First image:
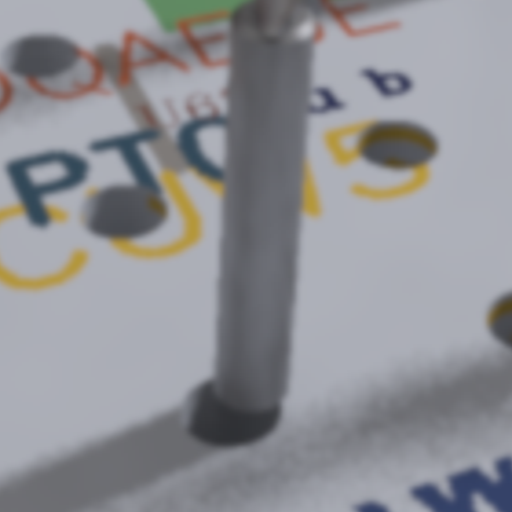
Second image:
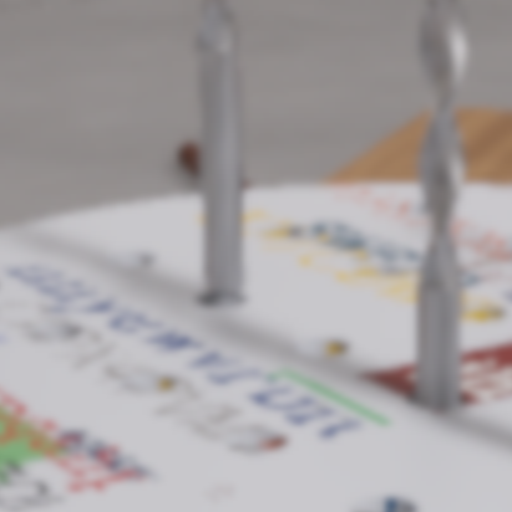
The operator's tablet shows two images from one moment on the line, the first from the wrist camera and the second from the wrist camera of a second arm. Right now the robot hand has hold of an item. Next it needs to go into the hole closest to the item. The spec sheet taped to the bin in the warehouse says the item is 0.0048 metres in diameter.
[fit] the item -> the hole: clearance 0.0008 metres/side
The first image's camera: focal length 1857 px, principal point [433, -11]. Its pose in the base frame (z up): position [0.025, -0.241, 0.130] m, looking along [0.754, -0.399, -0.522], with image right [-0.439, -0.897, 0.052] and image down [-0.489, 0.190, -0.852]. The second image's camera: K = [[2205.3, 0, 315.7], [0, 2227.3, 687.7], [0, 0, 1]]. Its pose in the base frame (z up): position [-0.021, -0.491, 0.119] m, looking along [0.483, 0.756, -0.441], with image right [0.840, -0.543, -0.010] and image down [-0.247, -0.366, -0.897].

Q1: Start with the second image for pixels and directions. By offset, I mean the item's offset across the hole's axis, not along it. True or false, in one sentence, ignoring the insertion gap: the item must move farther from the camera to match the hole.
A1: True, it must move farther from the camera.

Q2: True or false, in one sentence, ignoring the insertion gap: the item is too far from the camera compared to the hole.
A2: False, it is not too far from the camera.

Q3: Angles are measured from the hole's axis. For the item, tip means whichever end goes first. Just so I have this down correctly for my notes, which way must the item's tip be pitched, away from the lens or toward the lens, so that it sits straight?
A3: Toward

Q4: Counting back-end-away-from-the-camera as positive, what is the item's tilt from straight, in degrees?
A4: -3 degrees
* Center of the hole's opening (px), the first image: [231, 410]
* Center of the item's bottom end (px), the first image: [251, 390]
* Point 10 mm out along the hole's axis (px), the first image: [230, 289]
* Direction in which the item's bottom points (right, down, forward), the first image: [-0.10, 0.85, 0.52]
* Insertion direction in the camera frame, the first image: [-0.05, 0.85, 0.52]
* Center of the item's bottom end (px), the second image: [224, 290]
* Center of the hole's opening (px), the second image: [221, 299]
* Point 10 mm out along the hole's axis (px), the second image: [218, 214]
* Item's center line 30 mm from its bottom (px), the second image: [217, 26]
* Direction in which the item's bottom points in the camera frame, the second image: [0.01, 0.88, 0.48]
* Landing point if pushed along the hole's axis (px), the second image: [225, 302]
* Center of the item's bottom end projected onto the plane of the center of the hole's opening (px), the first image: [251, 406]

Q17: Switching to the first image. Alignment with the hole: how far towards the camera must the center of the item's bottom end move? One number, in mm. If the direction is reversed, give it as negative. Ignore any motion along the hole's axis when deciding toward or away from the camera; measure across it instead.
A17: 0.3

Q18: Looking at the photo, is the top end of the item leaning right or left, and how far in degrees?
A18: Right, 2°

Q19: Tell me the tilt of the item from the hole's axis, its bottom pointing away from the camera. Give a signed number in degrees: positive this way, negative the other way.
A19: 0
